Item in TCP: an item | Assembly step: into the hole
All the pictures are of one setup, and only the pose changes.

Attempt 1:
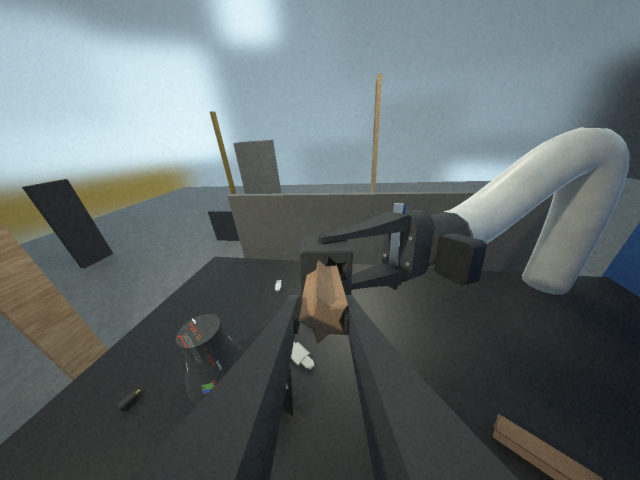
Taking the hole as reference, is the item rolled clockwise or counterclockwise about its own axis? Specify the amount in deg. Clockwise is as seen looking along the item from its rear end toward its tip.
0 degrees

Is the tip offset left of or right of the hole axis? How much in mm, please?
Left, 9.9 mm

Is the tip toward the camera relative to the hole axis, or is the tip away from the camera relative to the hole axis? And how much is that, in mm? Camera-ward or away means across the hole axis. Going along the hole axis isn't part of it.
Toward, 1.6 mm

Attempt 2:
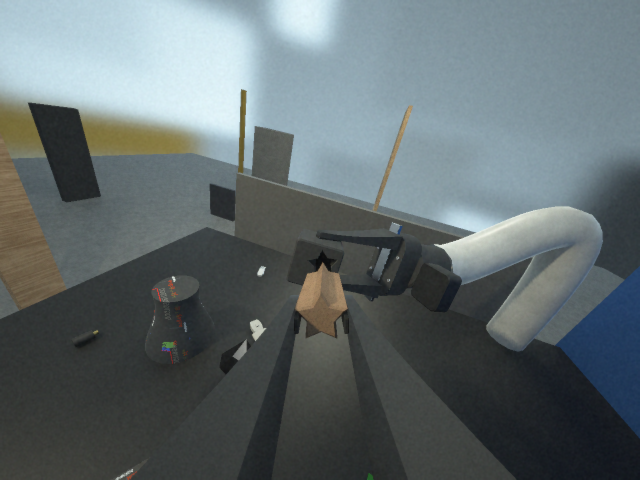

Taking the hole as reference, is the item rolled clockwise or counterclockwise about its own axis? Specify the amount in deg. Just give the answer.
Clockwise, 1 degree

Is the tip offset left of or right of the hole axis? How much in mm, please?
Right, 1.0 mm

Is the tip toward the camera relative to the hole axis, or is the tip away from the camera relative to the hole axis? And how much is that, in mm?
Away, 3.2 mm
